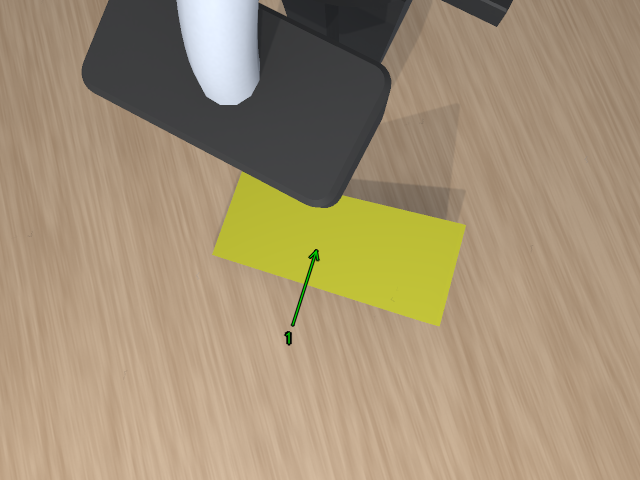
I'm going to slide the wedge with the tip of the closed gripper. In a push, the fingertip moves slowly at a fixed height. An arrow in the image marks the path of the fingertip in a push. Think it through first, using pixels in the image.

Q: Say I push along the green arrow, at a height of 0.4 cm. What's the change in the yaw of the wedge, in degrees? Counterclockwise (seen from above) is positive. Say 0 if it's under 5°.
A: Center of mass: (359, 251)
Path: (292, 325) to (316, 250)
Looking along the push, its line passes 2.1 cm left of the center of mass.
Pushing on the left turns it clockwise.
Answer: -23
